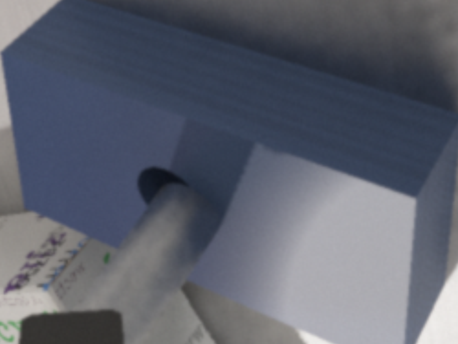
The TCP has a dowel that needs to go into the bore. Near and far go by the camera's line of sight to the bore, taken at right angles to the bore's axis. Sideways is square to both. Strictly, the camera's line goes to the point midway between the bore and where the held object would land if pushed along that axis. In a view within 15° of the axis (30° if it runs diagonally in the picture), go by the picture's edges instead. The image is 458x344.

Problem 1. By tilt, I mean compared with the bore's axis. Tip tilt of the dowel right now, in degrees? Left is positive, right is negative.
+2.8°
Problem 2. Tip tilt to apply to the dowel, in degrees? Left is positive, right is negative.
-2.8°
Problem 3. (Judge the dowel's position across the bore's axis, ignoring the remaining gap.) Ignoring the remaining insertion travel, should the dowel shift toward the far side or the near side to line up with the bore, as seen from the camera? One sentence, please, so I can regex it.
It should shift toward the far side.
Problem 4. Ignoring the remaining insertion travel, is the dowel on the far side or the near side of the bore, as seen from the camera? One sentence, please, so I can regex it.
It is on the near side.
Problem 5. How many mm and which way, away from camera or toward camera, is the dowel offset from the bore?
1.4 mm toward the camera.
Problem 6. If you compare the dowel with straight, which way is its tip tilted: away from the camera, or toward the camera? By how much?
Toward the camera, 5.1 degrees
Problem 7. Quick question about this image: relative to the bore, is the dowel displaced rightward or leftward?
It's displaced rightward.
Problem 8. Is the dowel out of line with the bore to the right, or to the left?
right
